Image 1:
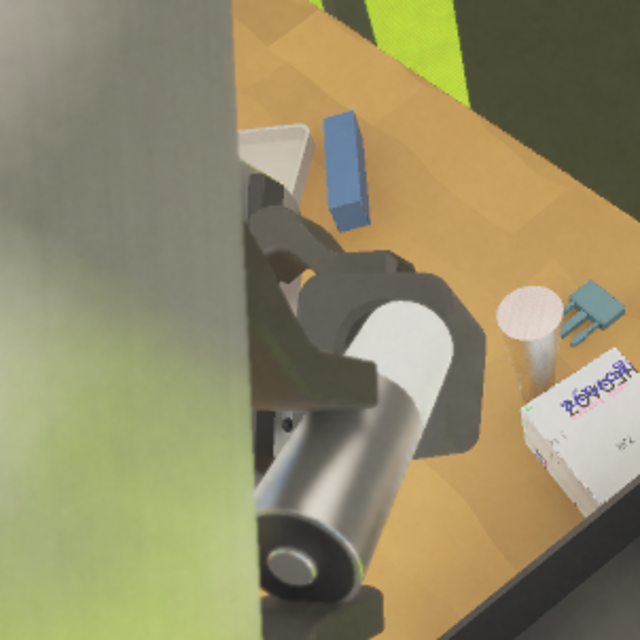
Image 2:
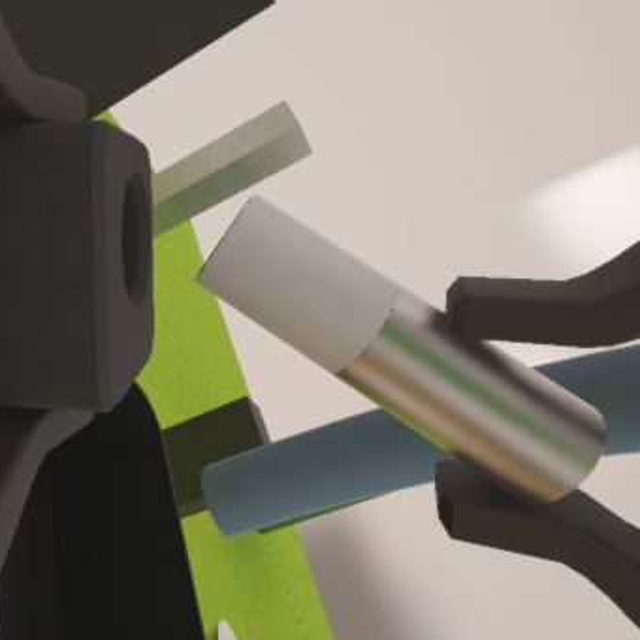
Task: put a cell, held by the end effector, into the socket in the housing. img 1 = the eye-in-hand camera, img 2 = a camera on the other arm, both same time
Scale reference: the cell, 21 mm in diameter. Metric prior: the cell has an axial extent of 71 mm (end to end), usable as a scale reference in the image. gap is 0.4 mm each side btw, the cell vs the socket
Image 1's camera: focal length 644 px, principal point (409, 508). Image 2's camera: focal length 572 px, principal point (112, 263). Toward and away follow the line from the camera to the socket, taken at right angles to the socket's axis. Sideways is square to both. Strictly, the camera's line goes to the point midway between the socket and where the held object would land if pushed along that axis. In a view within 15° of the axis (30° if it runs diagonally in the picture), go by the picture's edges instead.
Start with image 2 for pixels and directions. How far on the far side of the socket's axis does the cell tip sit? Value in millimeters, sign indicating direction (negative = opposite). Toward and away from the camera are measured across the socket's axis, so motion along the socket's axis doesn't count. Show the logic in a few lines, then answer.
Image 2: tip at (223, 236), socket at (137, 239)
Image 1: tip at (407, 345), socket at (381, 351)
Let g be the gap along the axis, d the offset away from image 2's camera, and s the offset downward in image 2
s ≈ -0.3 mm
In image 2 it looks 17.0 mm out along the axis: 0.98 g + 0.2 d = 17.0
In image 1 it looks -4.9 mm out along the axis: 0.31 g - 0.9 d - 0.29 s = -4.9
Solving: g = 15.2 mm, d = 10.8 mm
So: +10.8

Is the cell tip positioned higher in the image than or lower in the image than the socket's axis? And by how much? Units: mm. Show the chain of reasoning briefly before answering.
Tip at (223, 236), socket at (137, 239)
Gap along the axis ≈ 15.1 mm
Pushed straight in, it lands at (148, 237)
Its miss has a component of 1.8 px toward the top of the picture
Scale that way ≈ 5.15 px/mm
Offset = 1.8 / 5.15 = 0.3 mm
So: 0.3 mm higher

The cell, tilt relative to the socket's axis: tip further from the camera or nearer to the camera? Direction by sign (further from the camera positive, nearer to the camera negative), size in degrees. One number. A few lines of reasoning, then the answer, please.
If it were straight, the cell would be seen about 87° from end-on
It's seen about 89° from end-on
Its back end leans 89 - 87 = 2° further from the camera, so its tip points nearer to the camera
So: -2

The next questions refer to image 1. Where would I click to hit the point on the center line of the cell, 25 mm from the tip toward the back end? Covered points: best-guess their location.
(377, 403)

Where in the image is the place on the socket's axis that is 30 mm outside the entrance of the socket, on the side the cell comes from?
(340, 332)

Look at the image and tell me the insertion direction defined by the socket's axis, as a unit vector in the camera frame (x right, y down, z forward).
[0.24, -0.11, 0.96]

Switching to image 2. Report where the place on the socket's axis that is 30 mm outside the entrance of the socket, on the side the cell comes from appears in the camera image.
(307, 238)

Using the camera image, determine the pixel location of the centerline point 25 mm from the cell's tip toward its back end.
(334, 309)

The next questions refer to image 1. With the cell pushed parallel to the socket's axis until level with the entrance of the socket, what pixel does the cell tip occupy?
(422, 353)

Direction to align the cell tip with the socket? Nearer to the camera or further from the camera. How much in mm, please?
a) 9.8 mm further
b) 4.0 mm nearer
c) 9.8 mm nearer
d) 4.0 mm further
a

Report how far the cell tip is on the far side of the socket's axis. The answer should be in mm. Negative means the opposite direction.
-9.8
